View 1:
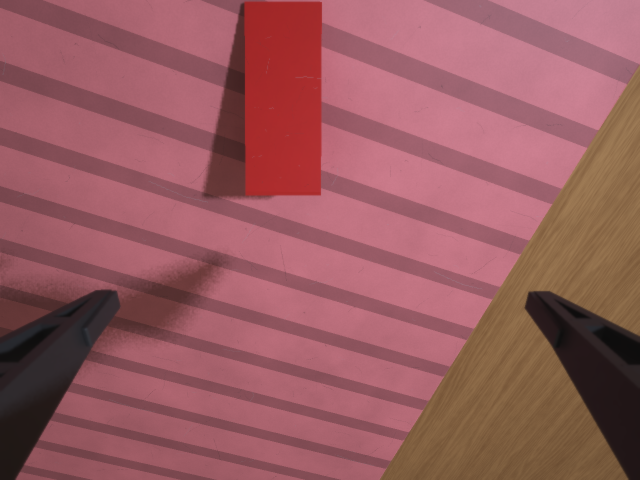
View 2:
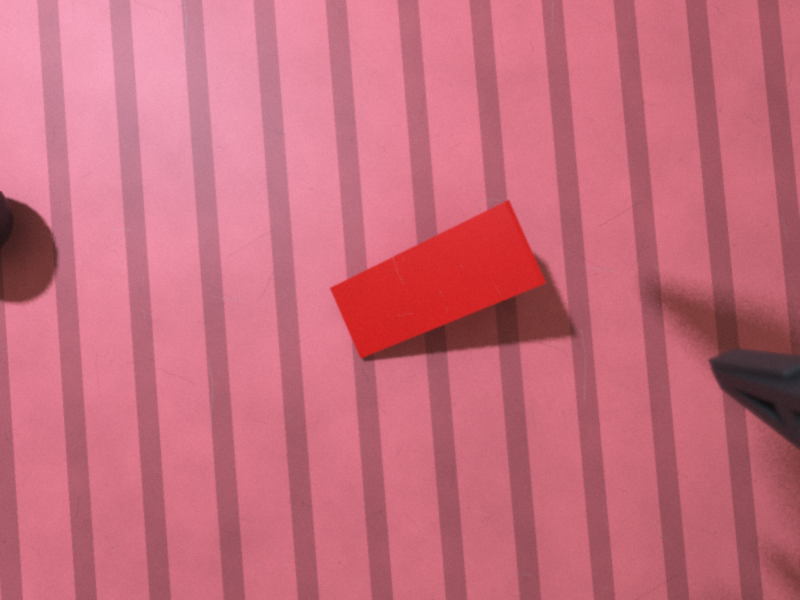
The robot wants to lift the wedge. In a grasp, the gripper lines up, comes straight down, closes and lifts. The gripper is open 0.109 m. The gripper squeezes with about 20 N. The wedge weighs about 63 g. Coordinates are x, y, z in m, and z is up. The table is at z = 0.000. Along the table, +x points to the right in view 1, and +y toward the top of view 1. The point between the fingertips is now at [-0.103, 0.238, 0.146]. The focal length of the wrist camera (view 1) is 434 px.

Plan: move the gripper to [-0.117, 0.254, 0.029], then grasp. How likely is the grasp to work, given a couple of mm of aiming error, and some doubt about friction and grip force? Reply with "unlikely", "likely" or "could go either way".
could go either way

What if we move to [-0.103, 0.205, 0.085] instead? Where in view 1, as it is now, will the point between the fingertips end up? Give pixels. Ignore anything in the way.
[321, 284]

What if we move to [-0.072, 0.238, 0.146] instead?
[438, 298]
